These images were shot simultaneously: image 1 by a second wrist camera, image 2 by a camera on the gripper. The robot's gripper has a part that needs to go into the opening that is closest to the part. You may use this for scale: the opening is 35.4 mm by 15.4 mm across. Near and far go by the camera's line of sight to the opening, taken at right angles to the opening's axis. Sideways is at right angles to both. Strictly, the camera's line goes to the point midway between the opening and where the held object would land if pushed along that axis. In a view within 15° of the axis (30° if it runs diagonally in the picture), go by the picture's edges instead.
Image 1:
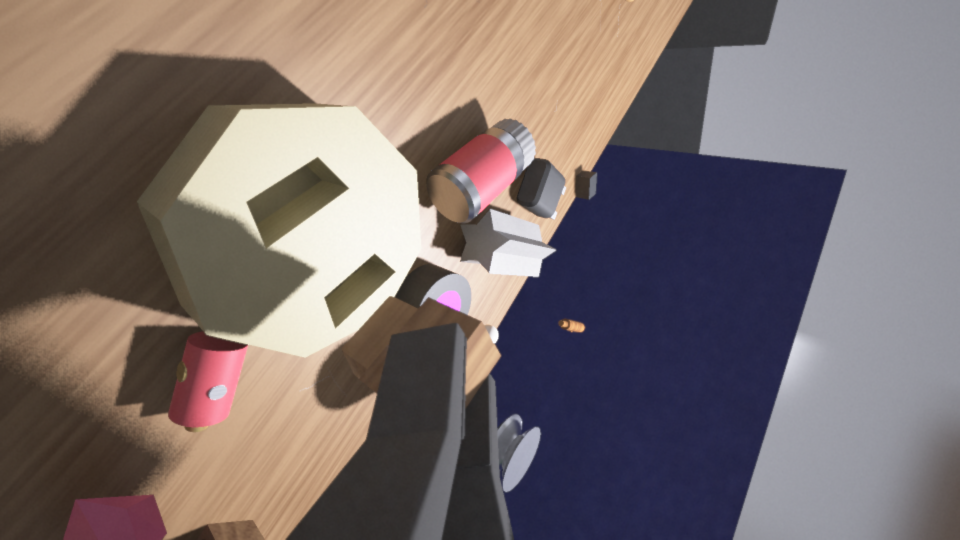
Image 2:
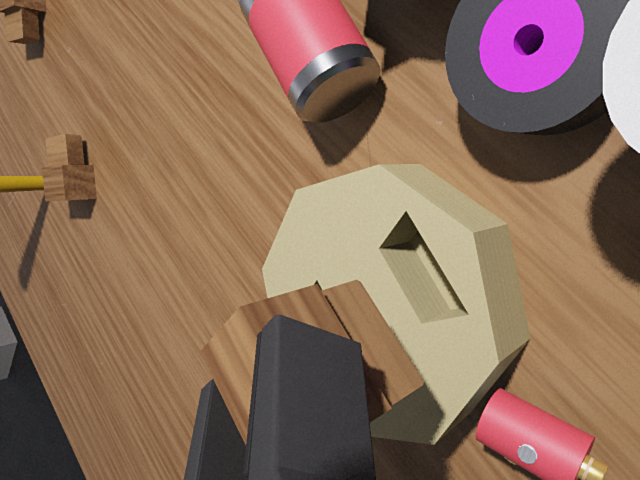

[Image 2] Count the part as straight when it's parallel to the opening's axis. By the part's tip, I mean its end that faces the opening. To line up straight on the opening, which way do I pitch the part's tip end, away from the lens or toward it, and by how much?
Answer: Away from the lens, 3°

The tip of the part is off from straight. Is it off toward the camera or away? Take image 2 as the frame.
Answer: toward

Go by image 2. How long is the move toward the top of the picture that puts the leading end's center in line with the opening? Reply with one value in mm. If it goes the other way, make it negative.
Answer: +12.7

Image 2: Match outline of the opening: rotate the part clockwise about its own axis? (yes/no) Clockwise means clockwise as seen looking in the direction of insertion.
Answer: Yes

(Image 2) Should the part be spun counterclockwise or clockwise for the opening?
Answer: Clockwise
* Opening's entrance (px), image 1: [359, 287]
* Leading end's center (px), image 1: [374, 329]
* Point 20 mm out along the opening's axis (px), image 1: [389, 304]
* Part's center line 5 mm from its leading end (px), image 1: [383, 335]
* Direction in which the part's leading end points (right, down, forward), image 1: [-0.76, -0.27, 0.59]
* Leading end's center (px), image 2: [377, 339]
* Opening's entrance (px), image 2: [417, 273]
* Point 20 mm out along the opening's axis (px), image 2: [380, 285]
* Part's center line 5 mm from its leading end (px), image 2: [365, 344]
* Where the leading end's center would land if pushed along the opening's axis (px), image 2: [429, 314]
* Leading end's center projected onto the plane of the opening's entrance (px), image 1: [331, 302]
